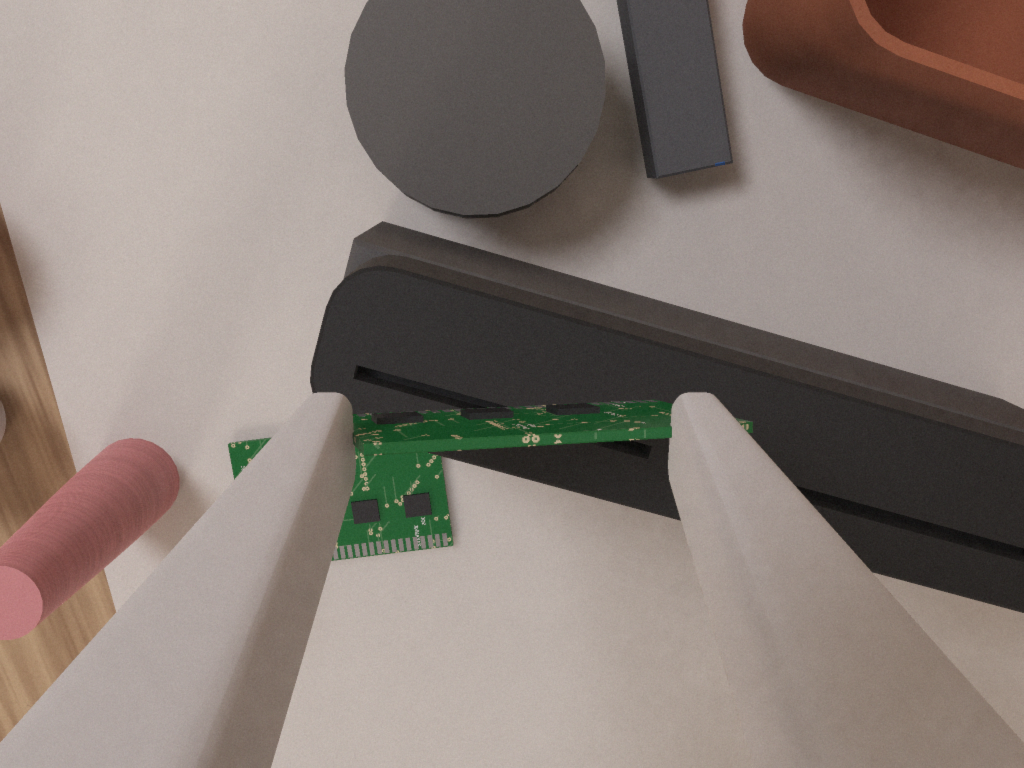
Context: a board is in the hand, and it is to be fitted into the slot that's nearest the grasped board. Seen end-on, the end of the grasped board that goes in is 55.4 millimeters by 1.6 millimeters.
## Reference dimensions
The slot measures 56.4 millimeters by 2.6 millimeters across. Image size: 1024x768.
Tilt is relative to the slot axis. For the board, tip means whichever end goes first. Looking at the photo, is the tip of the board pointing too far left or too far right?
It's pointing too far left.
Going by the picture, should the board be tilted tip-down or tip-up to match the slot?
tip-up
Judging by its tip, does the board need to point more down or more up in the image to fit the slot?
up
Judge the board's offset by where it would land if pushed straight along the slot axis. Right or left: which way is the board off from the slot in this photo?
It's off to the left.
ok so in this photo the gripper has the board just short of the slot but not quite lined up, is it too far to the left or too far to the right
too far to the left
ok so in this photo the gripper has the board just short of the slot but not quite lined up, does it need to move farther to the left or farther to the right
farther to the right
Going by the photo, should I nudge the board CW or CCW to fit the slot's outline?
Nudge it 16° CW.
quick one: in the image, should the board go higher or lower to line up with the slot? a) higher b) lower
b
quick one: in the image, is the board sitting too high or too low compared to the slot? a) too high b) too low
a
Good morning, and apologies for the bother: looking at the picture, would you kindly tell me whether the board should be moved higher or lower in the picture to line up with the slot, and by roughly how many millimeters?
Lower, by 3.9 mm
